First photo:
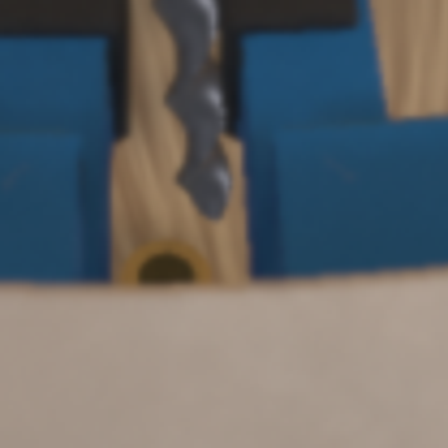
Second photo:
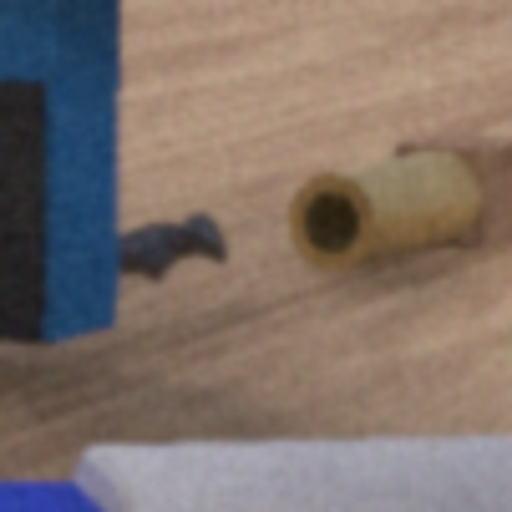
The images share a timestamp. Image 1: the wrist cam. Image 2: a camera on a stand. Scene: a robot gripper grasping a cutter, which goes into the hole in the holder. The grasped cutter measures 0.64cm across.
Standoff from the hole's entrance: 19.9 mm
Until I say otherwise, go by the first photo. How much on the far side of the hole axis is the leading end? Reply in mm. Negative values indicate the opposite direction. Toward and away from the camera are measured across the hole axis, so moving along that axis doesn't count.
0.0
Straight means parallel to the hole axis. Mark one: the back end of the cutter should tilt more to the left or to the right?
right
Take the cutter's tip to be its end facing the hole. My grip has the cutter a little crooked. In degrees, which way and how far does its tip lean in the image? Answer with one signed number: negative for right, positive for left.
-3.2°
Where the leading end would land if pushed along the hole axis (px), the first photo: (204, 275)
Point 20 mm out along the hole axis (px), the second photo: (249, 242)
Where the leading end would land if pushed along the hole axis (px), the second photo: (294, 219)
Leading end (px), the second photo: (211, 238)
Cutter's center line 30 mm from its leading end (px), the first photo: (189, 50)
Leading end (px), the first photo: (205, 201)
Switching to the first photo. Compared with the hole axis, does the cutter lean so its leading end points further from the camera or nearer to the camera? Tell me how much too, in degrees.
Further, 0.1°
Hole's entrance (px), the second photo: (331, 222)
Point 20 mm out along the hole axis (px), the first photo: (163, 201)
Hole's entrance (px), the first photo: (166, 276)
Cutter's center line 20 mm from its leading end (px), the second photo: (130, 259)
